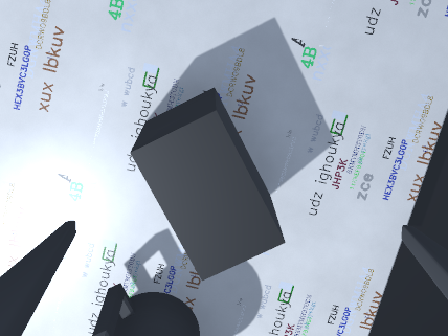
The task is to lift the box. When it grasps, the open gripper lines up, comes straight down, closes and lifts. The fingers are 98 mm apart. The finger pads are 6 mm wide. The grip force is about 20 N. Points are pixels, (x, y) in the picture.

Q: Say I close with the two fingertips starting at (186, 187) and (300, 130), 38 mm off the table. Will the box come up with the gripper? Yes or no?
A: No
